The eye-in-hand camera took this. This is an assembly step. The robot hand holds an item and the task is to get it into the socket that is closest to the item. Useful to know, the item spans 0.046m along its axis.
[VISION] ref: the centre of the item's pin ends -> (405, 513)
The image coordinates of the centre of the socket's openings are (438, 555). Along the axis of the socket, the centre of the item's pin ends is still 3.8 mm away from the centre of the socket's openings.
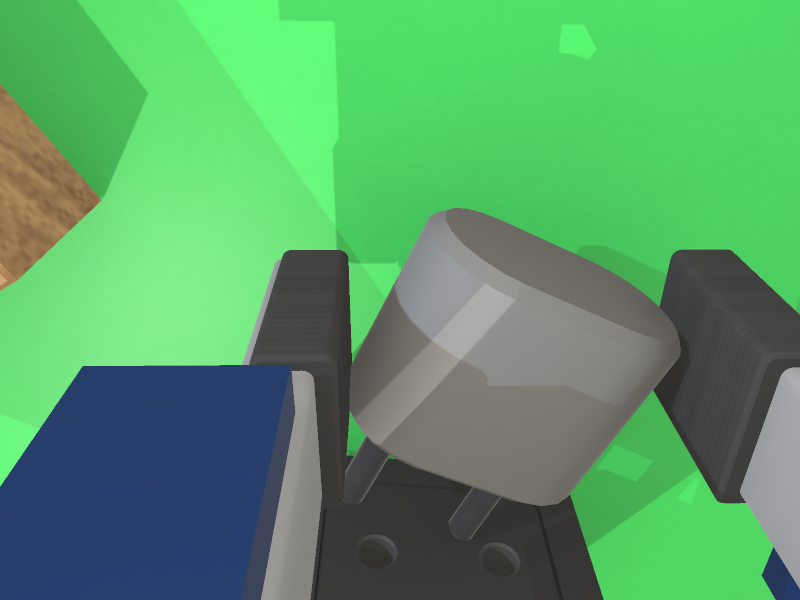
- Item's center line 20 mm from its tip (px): (465, 420)
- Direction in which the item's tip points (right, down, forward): [-0.44, 0.80, 0.42]
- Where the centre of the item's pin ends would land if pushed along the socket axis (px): (402, 530)
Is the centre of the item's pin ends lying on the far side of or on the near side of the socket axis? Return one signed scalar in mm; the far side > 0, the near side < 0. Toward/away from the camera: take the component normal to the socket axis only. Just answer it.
+3
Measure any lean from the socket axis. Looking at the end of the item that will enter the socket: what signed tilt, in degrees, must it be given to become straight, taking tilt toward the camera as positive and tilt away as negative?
-4.4°
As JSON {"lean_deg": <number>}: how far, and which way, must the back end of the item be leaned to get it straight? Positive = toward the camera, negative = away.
{"lean_deg": 4.4}
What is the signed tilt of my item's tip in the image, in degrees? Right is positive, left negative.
-18.3°
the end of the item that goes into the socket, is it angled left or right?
left
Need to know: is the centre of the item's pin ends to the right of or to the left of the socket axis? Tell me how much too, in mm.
Left, 6 mm
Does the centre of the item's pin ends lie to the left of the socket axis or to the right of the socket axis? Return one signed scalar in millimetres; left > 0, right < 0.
+6
